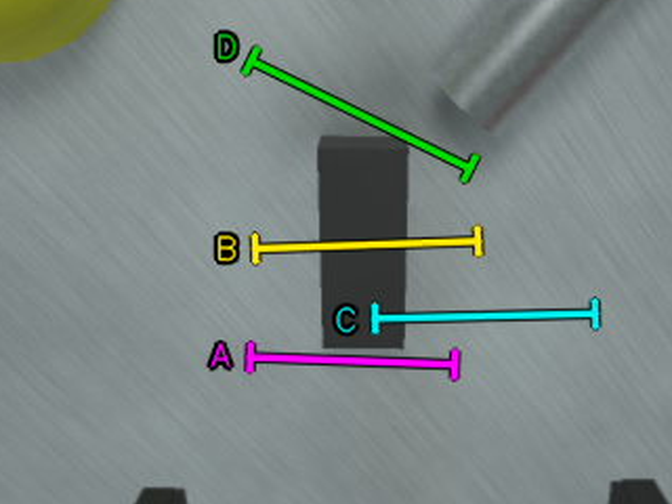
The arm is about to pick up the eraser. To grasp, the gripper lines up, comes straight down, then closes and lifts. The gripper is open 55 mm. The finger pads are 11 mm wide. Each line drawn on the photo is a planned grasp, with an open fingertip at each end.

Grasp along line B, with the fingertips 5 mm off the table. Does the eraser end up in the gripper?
Yes
